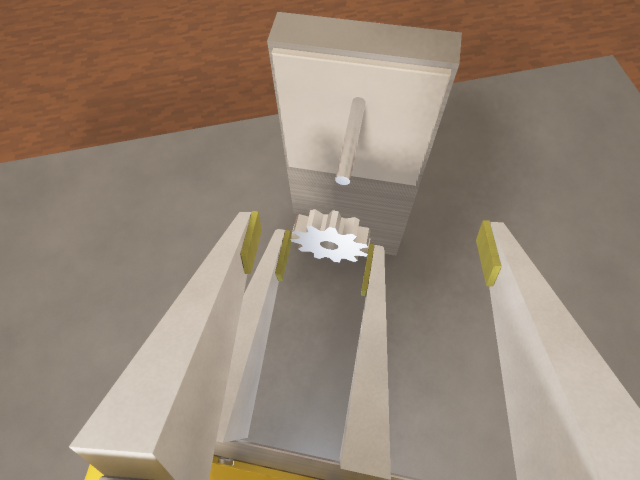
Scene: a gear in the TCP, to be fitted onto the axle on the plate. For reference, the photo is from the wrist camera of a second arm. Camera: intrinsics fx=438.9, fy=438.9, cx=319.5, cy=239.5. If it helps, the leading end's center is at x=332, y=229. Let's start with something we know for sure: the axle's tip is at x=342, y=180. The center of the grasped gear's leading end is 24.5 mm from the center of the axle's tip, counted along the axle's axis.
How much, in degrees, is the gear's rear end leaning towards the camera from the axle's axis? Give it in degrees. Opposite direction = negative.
-0.1
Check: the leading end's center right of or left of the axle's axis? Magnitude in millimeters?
0.0 mm
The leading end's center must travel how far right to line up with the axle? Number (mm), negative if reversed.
0.0
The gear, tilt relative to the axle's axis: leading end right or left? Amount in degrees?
0.0°
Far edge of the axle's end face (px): x=341, y=184
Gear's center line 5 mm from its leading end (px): x=330, y=240
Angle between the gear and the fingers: 3.6°
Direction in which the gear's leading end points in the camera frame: [0.19, -0.88, 0.42]
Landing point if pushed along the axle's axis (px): x=342, y=181
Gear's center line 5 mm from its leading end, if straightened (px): x=330, y=240
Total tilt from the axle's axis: 0.1°
